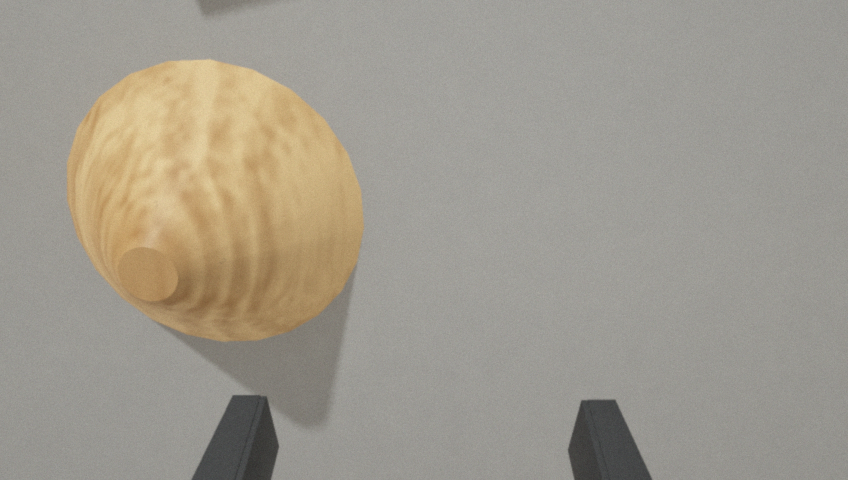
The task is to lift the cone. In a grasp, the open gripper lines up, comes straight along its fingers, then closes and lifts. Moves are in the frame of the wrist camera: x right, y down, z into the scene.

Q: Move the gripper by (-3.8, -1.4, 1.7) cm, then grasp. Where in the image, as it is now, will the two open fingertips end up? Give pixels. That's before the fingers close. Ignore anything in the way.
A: (123, 334) and (382, 337)

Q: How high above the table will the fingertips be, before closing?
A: 2.8 cm

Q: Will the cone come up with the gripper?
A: No
